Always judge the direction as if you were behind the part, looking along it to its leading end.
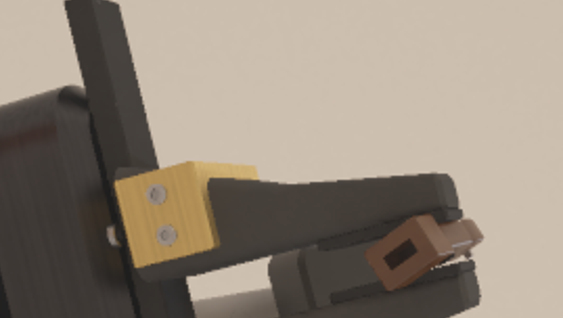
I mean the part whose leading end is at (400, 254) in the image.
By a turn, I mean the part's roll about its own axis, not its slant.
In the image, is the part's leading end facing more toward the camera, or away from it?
Toward
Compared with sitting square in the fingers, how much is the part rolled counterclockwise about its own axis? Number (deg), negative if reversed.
-21
